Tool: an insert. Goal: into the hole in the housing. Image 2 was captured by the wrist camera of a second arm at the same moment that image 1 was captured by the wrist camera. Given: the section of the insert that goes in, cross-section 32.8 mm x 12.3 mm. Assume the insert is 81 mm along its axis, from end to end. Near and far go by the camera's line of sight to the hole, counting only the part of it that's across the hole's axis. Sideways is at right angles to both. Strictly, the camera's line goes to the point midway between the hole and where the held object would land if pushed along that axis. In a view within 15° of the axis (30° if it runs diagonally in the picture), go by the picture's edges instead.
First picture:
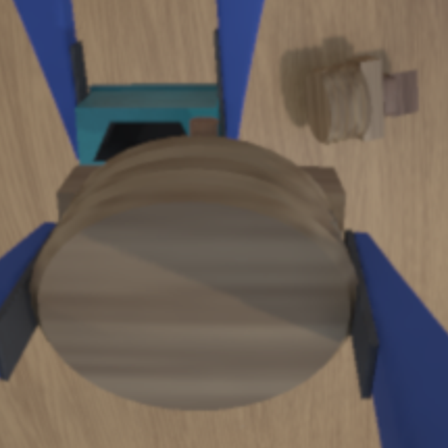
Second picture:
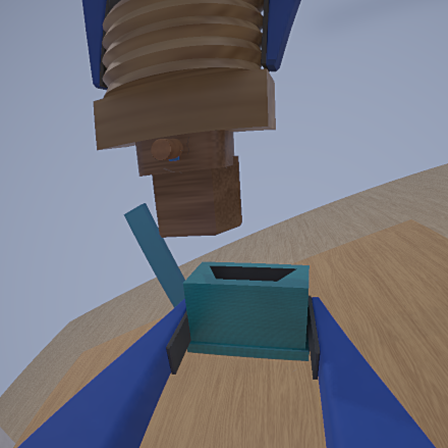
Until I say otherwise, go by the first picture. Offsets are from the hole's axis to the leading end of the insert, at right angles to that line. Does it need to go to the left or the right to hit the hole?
left
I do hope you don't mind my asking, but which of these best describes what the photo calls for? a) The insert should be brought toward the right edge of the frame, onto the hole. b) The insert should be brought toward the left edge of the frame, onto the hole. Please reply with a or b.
b
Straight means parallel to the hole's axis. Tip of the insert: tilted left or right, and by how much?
Left by 2°
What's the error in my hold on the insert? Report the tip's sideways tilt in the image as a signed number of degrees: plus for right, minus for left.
-2°
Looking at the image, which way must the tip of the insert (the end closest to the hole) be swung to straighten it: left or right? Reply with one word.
right
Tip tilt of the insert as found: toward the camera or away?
As found, the tip is tilted 2° away from the camera.
